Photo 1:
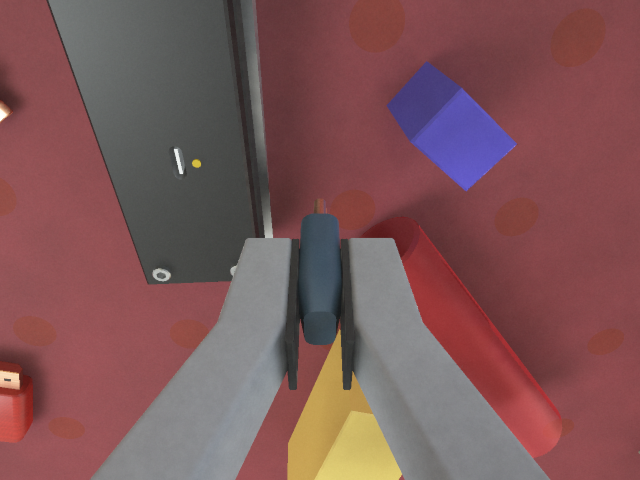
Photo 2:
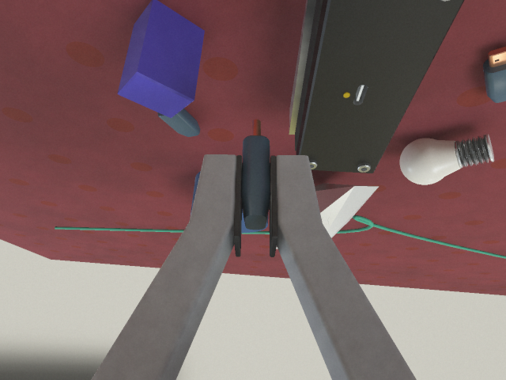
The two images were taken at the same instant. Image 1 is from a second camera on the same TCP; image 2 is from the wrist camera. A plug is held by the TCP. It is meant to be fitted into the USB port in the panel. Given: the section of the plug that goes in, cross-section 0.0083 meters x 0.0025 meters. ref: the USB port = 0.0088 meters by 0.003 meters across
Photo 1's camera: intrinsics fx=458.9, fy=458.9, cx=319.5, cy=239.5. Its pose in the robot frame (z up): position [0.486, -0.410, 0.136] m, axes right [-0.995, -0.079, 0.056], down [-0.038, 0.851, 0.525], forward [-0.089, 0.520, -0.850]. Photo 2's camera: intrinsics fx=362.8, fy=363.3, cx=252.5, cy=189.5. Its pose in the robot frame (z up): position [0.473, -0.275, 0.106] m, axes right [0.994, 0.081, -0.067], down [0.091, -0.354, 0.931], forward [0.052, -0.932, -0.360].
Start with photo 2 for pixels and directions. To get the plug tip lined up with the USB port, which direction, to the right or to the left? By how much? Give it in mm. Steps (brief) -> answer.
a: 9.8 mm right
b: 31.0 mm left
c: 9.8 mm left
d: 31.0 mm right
Leading end at [256, 128], USB port at [360, 95]
Gap along the axis ≈ 17.7 mm
Pushed straight in, it lands at [259, 84]
Its miss has a component of 100.4 px to the left
Scale that way ≈ 3.24 px/mm
Offset = 100.4 / 3.24 = 31.0 mm
So: d
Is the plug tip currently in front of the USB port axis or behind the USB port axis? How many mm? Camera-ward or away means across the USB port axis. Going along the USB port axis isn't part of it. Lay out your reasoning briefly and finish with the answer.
Photo 2: leading end at [256, 128], USB port at [360, 95]
Photo 1: leading end at [319, 214], USB port at [177, 163]
Let g be the gap along the axis, d the offset away from photo 2's camera, and s the offset to the right in photo 2
s ≈ -31.0 mm
In photo 2 it looks 3.9 mm out along the axis: 0.72 g + 0.69 d + 0.12 s = 3.9
In photo 1 it looks 0.1 mm out along the axis: 0.56 g - 0.68 d + 0.47 s = 0.1
Solving: g = 17.5 mm, d = -7.2 mm
So: in front, 7.2 mm
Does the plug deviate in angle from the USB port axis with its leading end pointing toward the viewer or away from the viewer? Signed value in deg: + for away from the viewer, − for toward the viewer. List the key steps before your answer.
If it were straight, the plug would be seen about 50° from end-on
It's seen about 50° from end-on
Its back end leans 50 - 50 = 0°
So: 0
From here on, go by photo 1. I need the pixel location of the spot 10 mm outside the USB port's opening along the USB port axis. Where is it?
[169, 188]
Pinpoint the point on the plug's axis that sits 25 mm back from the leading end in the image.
[319, 306]
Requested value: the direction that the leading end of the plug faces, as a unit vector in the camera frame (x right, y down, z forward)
[0.00, -0.66, 0.76]
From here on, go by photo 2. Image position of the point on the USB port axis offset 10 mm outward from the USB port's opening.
[363, 119]
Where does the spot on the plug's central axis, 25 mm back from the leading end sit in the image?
[255, 205]
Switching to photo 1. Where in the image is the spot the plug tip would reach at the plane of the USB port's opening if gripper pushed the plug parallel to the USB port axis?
[315, 168]
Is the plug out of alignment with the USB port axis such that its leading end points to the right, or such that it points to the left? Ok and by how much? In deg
right, 3 deg
